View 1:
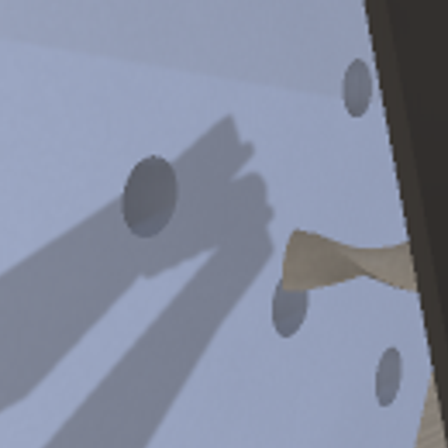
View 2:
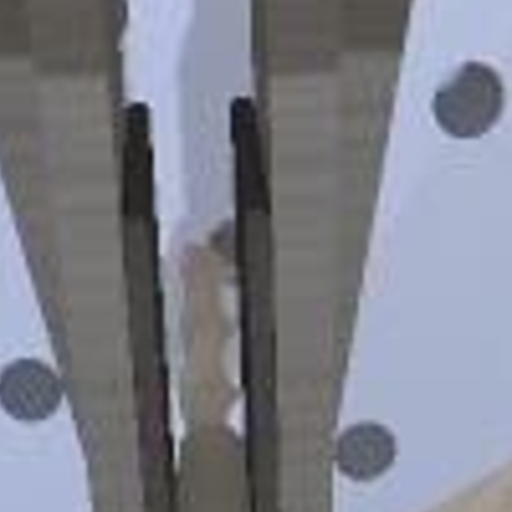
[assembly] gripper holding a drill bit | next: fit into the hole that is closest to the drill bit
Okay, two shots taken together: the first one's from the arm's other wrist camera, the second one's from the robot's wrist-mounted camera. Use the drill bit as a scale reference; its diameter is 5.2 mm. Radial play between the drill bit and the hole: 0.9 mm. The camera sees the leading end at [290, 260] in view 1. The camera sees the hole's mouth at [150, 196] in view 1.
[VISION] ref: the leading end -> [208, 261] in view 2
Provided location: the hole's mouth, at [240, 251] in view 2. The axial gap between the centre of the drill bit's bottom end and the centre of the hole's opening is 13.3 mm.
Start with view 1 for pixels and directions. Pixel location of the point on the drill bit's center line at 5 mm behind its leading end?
[349, 261]
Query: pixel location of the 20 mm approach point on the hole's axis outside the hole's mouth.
[376, 189]
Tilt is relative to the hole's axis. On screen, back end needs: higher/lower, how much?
Higher, 3°
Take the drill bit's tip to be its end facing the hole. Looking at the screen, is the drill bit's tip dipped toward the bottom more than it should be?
No
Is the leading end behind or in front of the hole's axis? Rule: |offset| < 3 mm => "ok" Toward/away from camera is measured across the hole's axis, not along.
ok
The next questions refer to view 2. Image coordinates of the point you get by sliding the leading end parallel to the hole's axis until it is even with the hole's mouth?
[196, 214]
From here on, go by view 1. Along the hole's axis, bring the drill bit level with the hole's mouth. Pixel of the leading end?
[137, 264]
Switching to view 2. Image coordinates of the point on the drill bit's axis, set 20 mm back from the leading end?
[209, 349]
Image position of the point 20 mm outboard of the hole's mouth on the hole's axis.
[262, 326]
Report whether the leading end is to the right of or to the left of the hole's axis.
left
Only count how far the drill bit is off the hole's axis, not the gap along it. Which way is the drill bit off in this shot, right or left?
It's off to the left.
